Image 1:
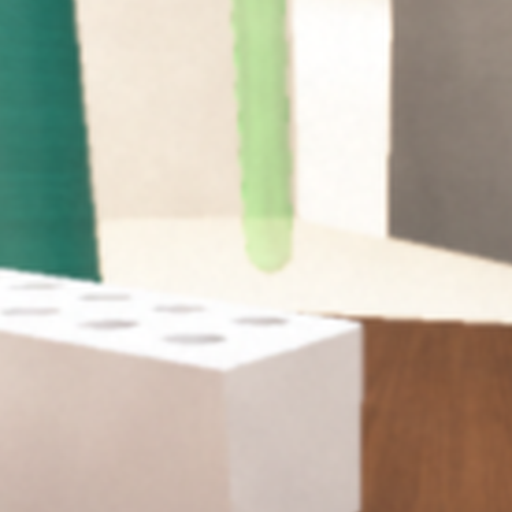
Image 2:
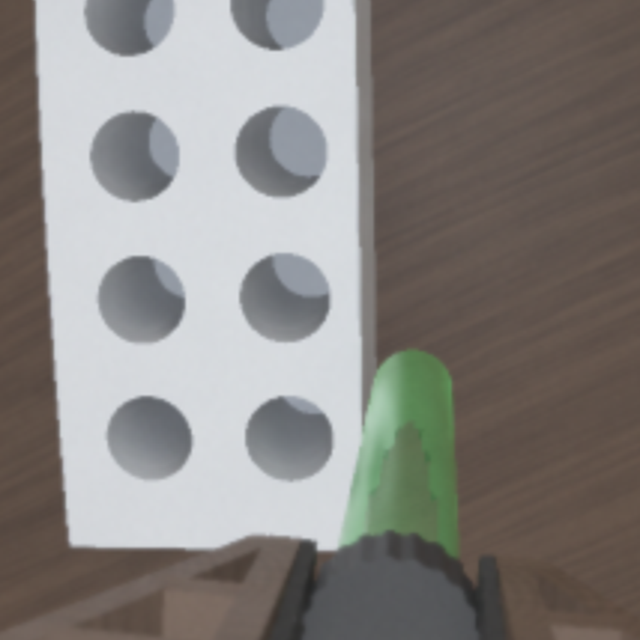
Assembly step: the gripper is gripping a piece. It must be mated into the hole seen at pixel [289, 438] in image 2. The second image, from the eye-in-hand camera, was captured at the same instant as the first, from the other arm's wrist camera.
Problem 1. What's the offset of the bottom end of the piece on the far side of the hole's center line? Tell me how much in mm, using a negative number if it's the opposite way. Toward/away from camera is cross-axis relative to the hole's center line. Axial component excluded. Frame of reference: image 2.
-18
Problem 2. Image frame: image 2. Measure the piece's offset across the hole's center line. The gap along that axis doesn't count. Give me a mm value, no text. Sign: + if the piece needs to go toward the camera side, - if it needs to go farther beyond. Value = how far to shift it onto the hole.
-18
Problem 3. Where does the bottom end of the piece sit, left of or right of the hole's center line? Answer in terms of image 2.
Right
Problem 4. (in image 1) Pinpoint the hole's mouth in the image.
[260, 321]
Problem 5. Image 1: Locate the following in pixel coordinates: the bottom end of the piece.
[270, 272]
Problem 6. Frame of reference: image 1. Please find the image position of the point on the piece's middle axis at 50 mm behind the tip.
[261, 68]
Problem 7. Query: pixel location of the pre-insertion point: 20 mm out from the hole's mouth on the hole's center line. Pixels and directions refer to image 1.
[257, 238]
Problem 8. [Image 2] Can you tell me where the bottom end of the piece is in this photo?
[413, 380]
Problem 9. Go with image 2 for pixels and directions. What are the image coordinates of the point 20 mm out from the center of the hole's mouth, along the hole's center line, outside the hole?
[275, 471]
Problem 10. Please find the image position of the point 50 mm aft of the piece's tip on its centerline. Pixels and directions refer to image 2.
[406, 461]
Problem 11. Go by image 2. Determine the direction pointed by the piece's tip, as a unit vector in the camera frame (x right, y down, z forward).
[0.08, -0.28, 0.96]
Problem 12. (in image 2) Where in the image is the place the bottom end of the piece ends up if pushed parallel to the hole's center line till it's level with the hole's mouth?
[414, 370]
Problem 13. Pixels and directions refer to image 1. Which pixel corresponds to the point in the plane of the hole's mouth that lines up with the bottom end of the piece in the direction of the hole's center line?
[271, 302]
